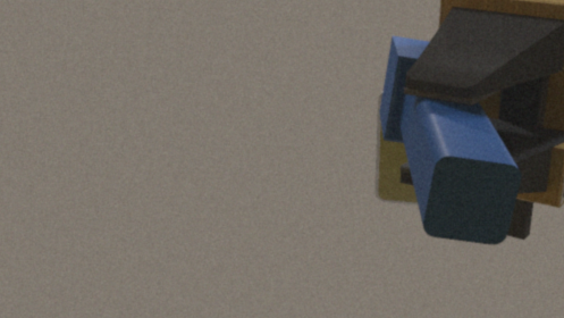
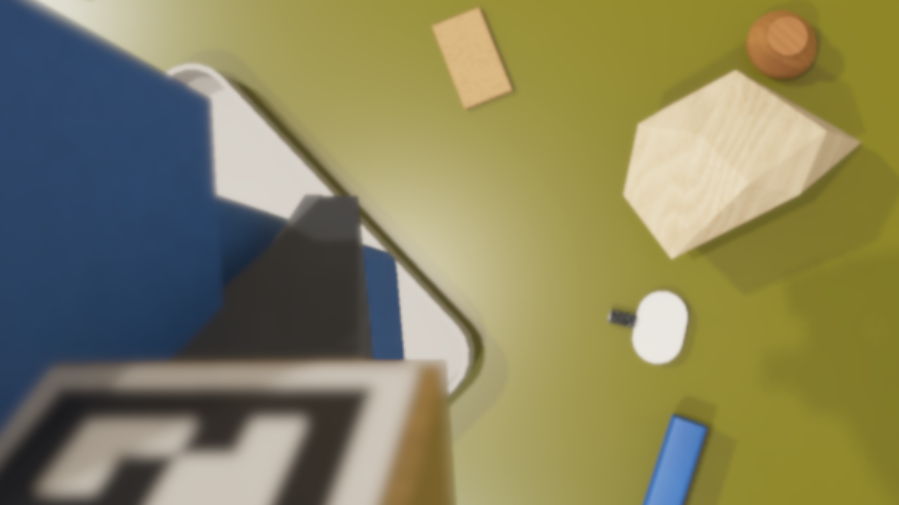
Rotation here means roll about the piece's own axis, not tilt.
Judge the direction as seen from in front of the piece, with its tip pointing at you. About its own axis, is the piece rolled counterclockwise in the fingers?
no
